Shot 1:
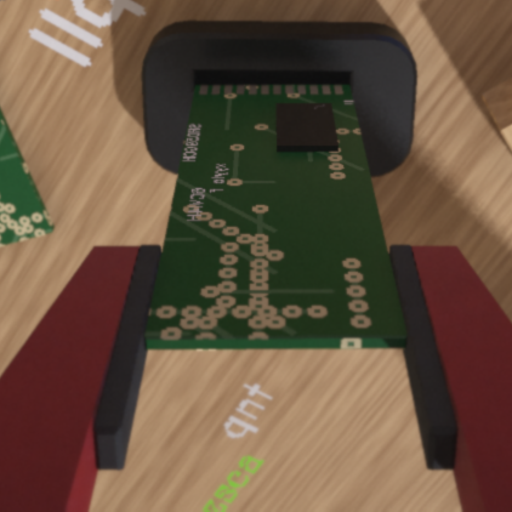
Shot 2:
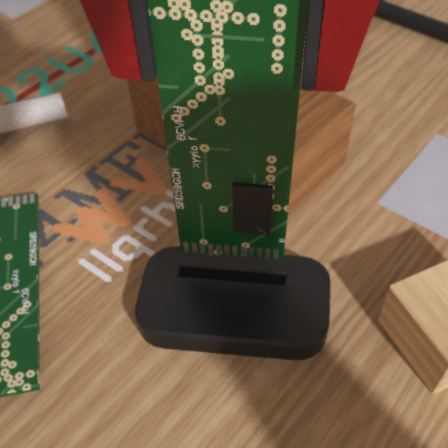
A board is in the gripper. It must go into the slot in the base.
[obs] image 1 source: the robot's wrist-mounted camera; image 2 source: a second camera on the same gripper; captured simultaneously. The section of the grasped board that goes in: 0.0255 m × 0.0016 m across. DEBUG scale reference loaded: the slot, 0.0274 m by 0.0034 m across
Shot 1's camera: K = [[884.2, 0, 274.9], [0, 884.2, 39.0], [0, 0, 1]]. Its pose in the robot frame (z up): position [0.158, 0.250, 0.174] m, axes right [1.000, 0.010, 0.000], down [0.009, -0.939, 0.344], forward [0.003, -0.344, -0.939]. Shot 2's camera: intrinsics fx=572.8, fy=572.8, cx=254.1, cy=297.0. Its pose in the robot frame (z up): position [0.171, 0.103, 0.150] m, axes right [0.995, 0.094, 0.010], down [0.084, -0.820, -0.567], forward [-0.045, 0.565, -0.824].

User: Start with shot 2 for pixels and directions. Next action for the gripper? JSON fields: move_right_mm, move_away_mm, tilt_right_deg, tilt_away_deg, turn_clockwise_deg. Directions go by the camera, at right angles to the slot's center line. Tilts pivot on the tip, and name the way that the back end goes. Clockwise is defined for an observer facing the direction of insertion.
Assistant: {"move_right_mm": -0.3, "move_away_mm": -1.4, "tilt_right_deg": -1, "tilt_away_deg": -1, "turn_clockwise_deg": 1}
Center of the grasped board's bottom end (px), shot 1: [272, 89]
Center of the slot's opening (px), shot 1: [272, 81]
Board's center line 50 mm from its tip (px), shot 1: [274, 259]
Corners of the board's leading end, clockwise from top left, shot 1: [195, 85], [349, 84], [349, 93], [195, 93]
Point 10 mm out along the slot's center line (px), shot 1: [271, 105]
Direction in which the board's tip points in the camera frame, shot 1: [-0.01, -0.33, 0.94]
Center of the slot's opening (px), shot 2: [231, 274]
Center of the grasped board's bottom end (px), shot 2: [232, 253]
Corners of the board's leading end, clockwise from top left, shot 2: [181, 247], [283, 255], [283, 260], [180, 252]
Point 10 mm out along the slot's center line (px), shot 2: [231, 249]
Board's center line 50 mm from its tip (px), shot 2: [229, 73]
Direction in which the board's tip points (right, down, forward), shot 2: [-0.02, 0.58, 0.82]
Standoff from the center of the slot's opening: 6.7 mm
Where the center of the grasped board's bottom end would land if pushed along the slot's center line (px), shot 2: [232, 270]
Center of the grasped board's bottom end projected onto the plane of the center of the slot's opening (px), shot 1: [272, 73]

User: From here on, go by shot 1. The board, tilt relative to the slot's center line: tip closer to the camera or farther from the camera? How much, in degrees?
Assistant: Farther, 1°
